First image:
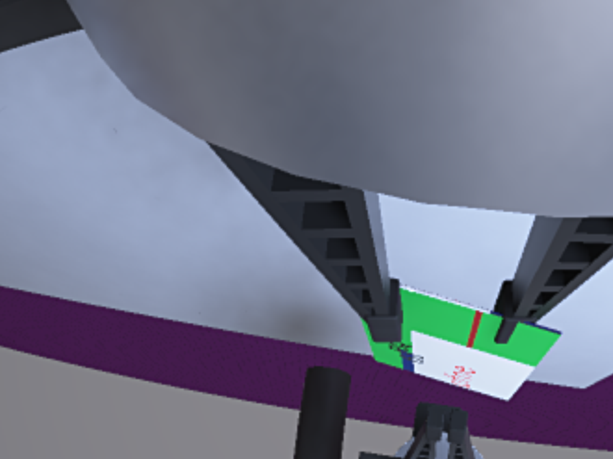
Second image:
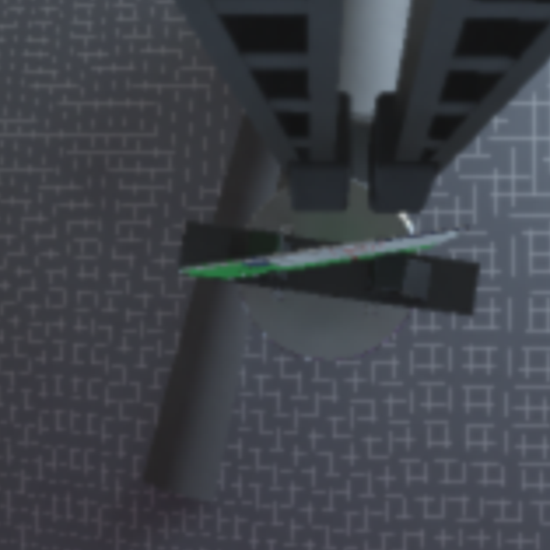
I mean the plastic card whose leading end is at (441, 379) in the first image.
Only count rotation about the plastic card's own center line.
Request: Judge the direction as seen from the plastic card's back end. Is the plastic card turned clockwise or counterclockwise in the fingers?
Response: clockwise
